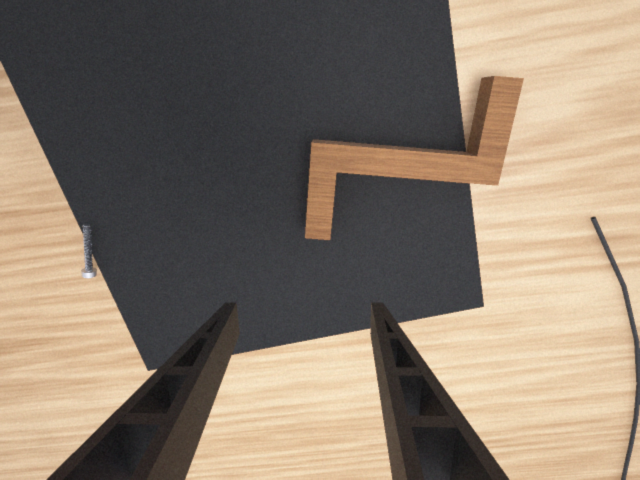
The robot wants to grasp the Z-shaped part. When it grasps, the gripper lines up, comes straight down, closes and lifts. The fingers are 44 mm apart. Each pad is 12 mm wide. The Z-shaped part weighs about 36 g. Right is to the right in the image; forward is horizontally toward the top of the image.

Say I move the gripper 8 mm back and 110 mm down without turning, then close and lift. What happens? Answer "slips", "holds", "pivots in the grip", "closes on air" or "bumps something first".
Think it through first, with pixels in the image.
Open fingertips: (280, 233) and (352, 232)
Their height above the table: 25 mm
Way in: clear.
Between the pads: nothing. They close 6 mm short of it.
Answer: closes on air

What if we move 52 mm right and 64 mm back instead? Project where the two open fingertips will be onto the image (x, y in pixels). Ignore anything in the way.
(384, 464) and (500, 465)

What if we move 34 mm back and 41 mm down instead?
(263, 334) and (359, 334)
